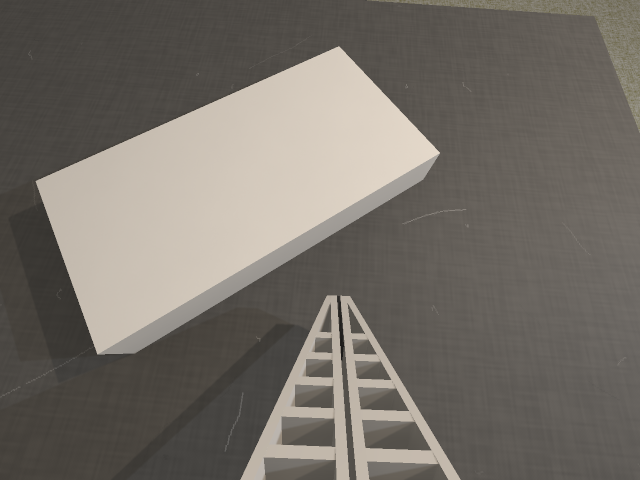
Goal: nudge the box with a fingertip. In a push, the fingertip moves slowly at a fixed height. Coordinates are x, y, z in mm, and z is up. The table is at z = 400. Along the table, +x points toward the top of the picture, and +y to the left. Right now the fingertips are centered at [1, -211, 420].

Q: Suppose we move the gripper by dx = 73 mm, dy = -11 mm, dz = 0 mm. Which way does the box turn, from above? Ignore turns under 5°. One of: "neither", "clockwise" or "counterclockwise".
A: counterclockwise
